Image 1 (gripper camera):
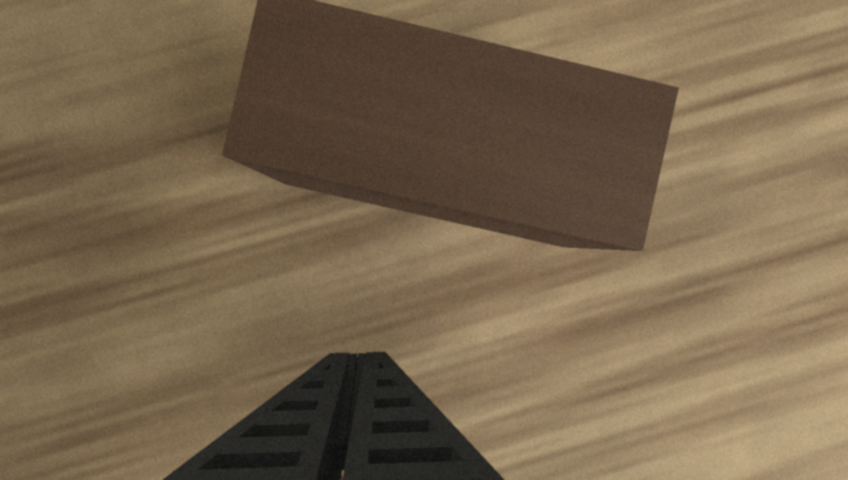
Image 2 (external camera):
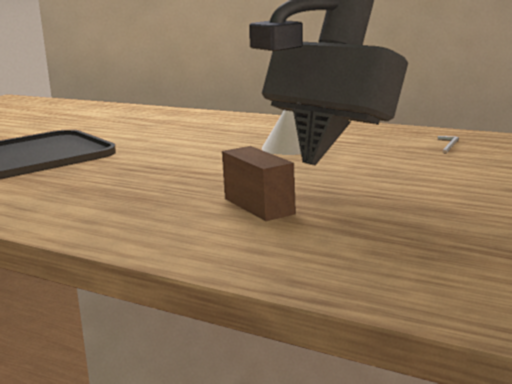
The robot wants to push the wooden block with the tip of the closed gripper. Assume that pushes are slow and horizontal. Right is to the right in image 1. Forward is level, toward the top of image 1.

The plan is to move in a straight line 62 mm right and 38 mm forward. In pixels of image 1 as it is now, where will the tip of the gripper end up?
(634, 196)

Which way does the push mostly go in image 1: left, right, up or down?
right

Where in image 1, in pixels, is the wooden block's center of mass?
(444, 145)

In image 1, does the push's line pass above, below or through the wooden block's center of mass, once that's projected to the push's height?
Below it

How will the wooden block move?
It slides, and turns counterclockwise by about 15° (seen from above).
